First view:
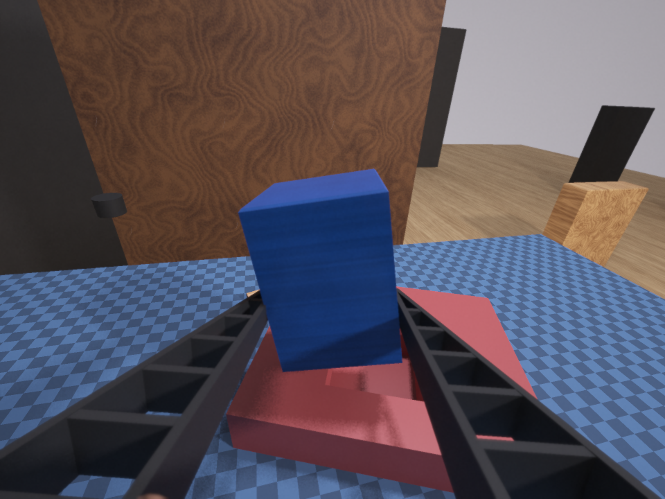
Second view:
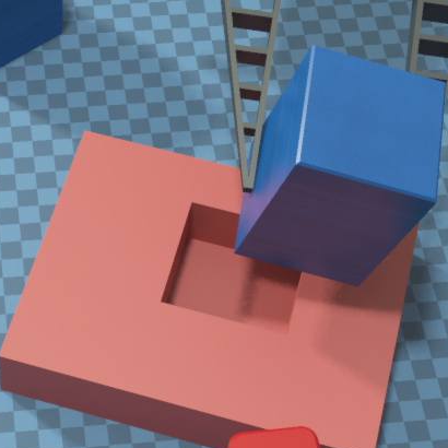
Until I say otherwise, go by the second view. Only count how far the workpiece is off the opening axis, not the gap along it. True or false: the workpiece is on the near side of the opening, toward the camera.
False
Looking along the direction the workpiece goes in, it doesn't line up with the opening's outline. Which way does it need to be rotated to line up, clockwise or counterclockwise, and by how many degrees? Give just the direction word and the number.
clockwise 6
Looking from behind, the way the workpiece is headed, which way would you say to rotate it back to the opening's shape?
Clockwise.
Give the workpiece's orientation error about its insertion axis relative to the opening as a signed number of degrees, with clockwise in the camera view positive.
-6°
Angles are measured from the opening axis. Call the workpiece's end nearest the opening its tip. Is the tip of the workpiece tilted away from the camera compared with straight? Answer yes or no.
yes
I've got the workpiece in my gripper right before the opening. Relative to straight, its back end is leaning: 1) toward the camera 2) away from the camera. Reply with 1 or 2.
1
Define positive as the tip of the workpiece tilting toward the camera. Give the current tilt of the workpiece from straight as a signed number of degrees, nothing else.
-5
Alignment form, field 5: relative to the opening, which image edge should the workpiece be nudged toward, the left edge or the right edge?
Left edge
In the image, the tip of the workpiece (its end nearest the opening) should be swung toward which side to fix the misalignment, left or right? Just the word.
right
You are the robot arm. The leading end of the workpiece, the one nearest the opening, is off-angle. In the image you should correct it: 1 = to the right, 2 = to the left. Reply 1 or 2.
1
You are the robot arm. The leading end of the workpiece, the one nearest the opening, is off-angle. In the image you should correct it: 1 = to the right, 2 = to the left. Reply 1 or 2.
1
